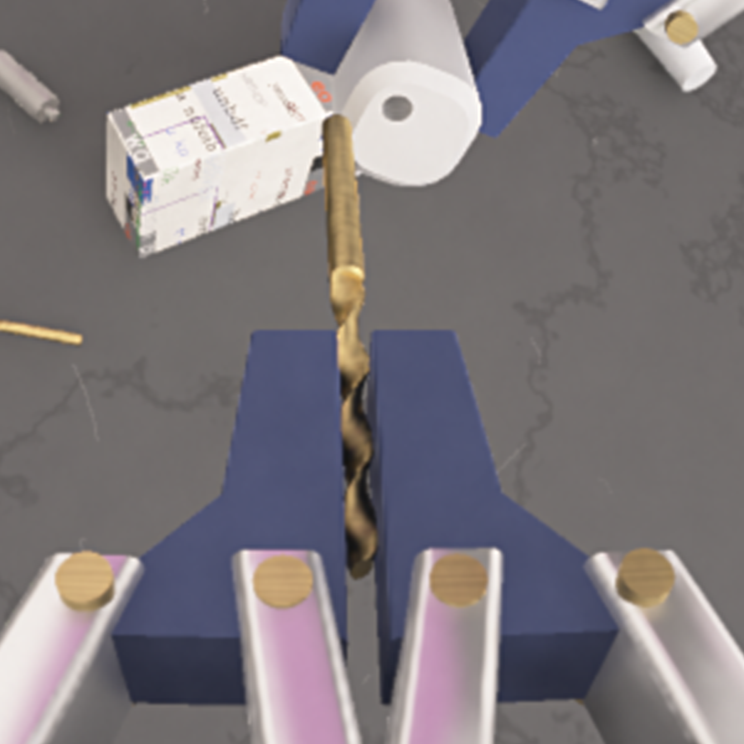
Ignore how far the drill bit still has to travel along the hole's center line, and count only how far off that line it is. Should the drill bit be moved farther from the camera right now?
No
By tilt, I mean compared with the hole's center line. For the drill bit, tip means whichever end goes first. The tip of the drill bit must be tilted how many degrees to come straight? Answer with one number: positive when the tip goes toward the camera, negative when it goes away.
-3°
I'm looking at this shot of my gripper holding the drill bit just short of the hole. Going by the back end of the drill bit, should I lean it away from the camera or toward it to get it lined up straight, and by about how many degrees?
Toward the camera, 3°
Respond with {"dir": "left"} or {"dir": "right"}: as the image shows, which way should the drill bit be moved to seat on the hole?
{"dir": "right"}
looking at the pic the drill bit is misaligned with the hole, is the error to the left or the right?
to the left
